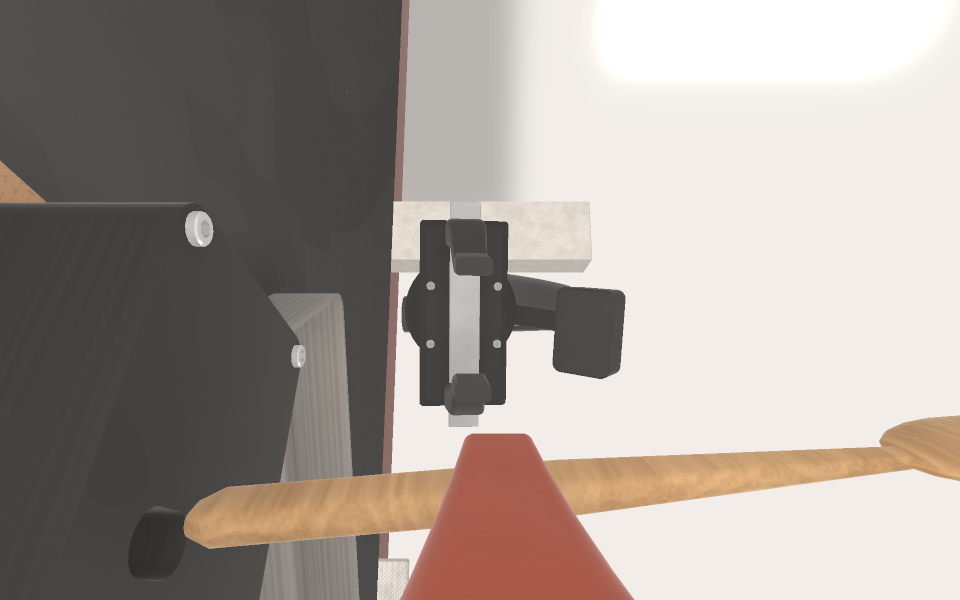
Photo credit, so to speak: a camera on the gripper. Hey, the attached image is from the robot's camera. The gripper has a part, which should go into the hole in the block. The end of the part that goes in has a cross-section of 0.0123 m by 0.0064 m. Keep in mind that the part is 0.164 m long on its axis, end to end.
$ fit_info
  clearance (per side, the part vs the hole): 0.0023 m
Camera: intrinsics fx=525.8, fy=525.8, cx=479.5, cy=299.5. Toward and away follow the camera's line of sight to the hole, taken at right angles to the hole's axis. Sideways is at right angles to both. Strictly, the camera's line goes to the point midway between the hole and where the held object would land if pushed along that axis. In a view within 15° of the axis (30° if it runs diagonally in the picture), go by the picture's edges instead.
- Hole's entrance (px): (160, 543)
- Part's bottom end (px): (194, 518)
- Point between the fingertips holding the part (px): (497, 480)
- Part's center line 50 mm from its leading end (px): (496, 492)
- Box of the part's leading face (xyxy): [183, 500, 204, 537]
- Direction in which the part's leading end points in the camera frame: [-1.00, 0.06, -0.06]
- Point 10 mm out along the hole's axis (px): (219, 543)
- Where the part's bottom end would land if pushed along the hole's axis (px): (152, 518)
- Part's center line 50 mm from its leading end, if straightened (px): (498, 518)

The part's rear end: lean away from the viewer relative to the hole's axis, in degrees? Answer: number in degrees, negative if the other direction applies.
2

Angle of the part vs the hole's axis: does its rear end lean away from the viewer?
Yes

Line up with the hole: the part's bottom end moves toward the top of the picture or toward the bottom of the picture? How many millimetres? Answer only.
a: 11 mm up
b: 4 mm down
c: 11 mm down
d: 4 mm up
b

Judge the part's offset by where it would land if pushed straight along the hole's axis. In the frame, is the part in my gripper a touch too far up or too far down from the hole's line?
up

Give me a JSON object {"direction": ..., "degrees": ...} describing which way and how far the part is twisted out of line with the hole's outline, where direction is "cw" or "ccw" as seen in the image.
{"direction": "ccw", "degrees": 38}

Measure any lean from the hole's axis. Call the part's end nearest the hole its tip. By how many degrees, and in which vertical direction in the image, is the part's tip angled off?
5° down

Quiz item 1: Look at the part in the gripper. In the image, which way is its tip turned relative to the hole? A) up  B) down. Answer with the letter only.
B

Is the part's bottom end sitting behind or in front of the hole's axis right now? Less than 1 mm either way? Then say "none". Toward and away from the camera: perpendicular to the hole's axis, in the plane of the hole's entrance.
In front

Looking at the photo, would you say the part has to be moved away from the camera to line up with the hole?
Yes

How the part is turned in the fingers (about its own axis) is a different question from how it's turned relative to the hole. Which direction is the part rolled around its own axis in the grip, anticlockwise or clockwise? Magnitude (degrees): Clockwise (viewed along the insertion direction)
0 degrees
